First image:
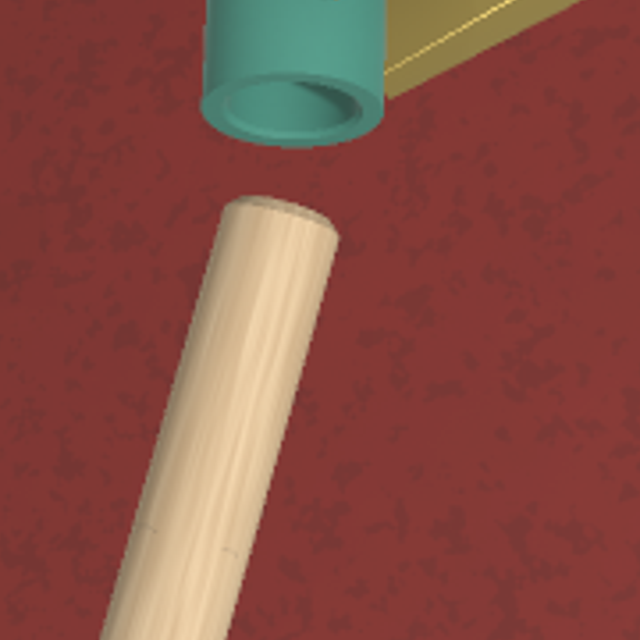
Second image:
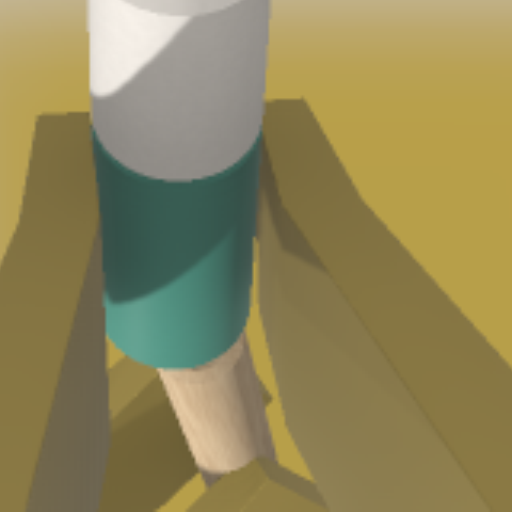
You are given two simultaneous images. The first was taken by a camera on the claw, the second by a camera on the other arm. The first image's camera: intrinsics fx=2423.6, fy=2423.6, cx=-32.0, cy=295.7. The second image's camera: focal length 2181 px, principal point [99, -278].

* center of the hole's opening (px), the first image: [292, 111]
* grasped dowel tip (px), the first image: [285, 209]
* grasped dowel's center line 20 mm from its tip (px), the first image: [219, 442]
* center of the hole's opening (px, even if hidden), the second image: [173, 299]
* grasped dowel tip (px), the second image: [195, 331]
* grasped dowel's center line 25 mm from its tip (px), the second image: [213, 388]
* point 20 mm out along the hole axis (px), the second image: [170, 404]
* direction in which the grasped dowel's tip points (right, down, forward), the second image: [-0.12, -0.49, -0.86]
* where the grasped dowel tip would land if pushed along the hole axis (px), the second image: [196, 289]
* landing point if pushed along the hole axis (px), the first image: [288, 123]

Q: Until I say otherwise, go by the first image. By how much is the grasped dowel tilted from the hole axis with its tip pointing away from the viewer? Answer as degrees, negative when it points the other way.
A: -12

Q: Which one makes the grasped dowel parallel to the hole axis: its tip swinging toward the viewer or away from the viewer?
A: away

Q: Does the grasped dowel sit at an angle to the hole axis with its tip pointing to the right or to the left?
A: right

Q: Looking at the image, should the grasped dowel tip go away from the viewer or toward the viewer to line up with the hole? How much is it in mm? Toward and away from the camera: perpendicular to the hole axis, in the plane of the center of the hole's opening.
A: 2.6 mm toward

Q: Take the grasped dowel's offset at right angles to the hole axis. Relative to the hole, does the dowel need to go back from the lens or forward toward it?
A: Forward toward the lens, 2.6 mm.
